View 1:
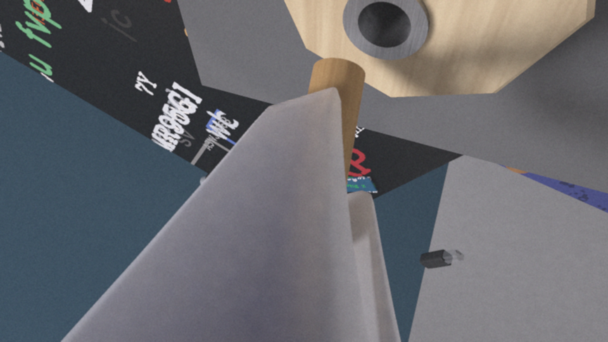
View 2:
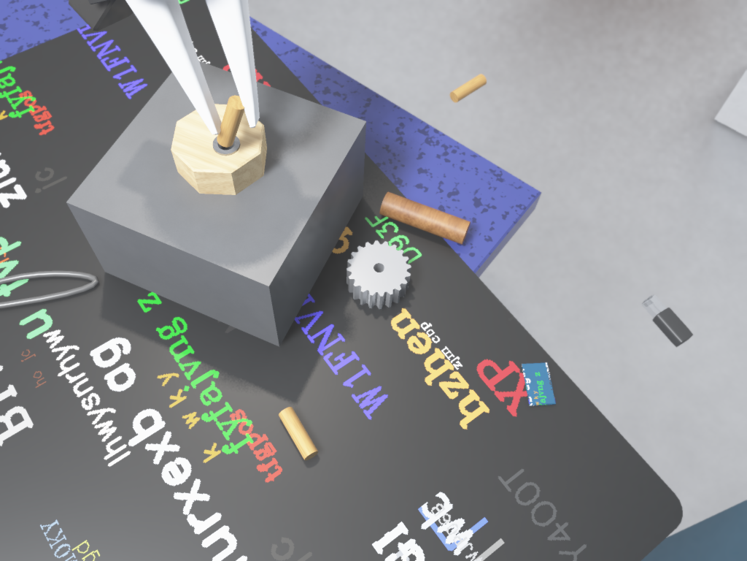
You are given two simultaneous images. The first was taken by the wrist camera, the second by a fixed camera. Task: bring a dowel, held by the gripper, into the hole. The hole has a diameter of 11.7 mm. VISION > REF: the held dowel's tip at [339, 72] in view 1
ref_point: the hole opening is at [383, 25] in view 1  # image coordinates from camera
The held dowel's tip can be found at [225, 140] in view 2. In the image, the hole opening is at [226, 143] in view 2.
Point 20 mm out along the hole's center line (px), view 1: [357, 89]
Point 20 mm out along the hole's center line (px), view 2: [222, 123]
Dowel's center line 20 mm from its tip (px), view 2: [231, 121]
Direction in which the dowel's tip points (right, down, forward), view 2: [-0.36, 0.47, 0.80]
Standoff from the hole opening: 12.0 mm
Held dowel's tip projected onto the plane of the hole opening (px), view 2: [227, 151]
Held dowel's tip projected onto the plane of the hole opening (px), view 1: [355, 36]
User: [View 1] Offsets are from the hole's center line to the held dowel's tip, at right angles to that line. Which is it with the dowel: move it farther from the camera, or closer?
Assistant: Move it closer to the camera, 5.8 mm.
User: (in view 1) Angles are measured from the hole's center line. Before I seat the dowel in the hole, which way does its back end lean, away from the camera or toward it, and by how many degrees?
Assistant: Away from the camera, by 15 degrees.
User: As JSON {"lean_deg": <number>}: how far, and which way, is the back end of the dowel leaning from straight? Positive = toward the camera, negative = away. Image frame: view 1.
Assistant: {"lean_deg": -15}
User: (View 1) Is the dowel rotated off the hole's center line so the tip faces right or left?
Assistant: Left
